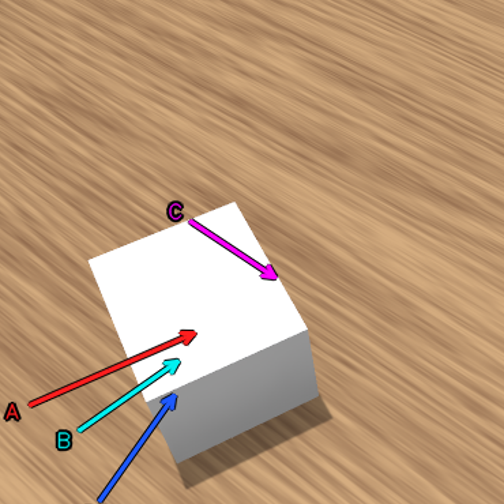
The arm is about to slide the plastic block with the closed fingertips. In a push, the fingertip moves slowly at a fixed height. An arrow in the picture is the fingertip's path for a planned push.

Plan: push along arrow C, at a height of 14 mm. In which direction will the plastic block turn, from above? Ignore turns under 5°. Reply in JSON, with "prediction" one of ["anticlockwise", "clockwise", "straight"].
{"prediction": "clockwise"}
